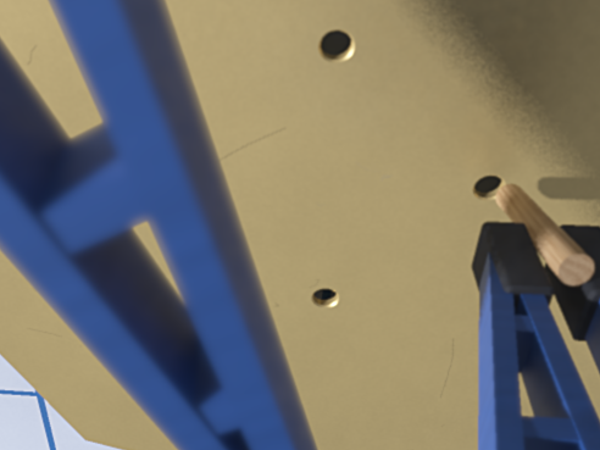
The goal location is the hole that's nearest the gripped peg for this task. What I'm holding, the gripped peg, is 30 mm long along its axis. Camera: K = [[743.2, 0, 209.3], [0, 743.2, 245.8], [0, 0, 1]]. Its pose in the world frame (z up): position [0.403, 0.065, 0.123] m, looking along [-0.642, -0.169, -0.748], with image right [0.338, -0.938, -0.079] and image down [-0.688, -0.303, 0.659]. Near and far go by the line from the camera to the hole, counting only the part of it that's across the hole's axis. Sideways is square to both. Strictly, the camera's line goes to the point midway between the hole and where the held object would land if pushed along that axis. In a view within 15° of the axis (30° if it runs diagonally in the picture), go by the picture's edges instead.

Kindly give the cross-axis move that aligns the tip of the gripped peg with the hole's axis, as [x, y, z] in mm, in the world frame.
[-2.4, 1.3, 0.0]

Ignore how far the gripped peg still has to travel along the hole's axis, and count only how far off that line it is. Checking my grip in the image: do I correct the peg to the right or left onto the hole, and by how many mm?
Left, 2.6 mm

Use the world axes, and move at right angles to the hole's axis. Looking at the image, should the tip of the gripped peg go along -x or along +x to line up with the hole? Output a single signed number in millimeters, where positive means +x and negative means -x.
-2.4

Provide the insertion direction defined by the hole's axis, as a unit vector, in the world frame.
[0.00, 0.00, -1.00]

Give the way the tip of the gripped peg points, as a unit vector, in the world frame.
[-0.30, -0.11, -0.95]

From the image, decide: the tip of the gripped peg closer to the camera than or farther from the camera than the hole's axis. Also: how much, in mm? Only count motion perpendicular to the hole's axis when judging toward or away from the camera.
closer, 0.6 mm

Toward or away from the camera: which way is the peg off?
Toward the camera

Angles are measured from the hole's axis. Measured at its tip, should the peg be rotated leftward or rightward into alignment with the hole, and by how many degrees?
Rightward, 9°

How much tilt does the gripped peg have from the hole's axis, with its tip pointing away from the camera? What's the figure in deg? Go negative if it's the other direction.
16

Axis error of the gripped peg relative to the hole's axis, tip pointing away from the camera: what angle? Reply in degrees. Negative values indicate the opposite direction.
16

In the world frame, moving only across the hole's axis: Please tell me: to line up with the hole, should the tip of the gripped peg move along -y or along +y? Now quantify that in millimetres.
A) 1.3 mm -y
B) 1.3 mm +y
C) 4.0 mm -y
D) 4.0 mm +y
B
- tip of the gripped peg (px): [509, 196]
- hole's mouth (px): [489, 187]
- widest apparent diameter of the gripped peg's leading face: 29 px
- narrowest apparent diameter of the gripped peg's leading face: 24 px
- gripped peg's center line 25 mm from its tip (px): [563, 255]
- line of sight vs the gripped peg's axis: 26°
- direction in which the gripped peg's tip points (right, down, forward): [0.07, -0.39, 0.92]
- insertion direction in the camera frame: [0.08, -0.66, 0.75]
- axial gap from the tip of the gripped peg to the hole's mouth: 4.7 mm
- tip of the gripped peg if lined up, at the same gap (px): [494, 204]
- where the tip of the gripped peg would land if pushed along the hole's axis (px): [503, 180]
